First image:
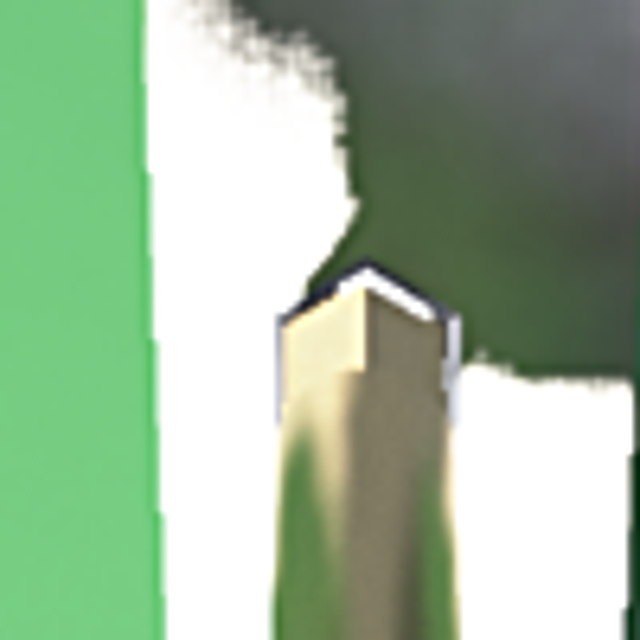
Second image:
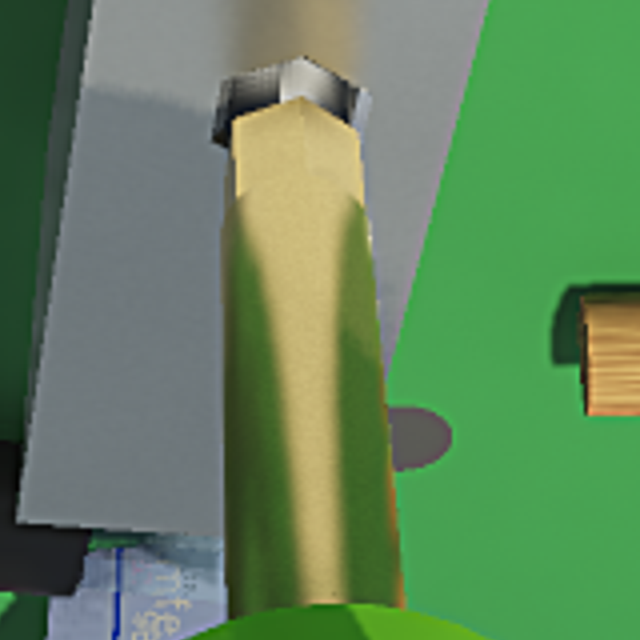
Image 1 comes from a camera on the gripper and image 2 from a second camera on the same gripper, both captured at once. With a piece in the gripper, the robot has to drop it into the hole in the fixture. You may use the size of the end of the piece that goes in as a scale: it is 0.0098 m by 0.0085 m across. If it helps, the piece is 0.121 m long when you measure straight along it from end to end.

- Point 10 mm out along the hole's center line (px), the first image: (365,423)
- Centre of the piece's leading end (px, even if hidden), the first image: (364,366)
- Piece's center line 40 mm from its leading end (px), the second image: (312,552)
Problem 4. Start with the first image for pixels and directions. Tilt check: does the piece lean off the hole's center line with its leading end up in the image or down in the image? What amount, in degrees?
Up, 13 deg
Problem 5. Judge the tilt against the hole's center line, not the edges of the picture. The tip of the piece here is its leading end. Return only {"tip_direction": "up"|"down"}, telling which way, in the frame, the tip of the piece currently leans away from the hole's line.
{"tip_direction": "up"}
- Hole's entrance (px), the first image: (366,375)
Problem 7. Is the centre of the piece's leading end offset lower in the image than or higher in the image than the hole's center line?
Higher
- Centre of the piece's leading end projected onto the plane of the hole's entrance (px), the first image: (364,356)
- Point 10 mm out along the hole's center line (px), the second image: (292,228)
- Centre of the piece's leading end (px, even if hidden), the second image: (290,151)
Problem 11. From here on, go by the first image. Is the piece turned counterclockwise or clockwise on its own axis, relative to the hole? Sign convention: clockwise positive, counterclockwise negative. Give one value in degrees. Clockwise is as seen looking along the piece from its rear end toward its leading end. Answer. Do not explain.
0
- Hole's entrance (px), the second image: (291,118)
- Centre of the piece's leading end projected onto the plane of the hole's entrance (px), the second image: (290,128)
